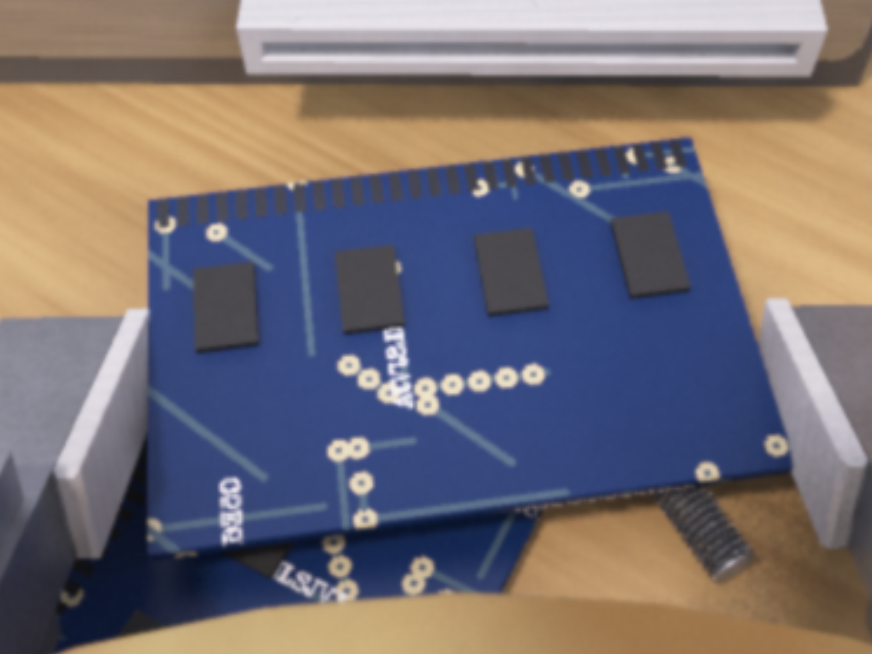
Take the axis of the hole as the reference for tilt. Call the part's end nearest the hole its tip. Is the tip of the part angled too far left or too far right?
Too far left
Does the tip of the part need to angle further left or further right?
Further right
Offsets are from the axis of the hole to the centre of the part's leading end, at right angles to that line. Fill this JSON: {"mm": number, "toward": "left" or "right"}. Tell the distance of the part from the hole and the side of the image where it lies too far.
{"mm": 11.3, "toward": "left"}
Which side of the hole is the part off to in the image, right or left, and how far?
Left, 11.3 mm
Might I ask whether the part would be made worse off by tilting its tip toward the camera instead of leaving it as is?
Yes
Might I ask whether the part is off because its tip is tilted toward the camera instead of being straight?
Yes
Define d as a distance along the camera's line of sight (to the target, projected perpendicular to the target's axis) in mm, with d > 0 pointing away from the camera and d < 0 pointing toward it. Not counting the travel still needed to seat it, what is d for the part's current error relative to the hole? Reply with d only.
4.0
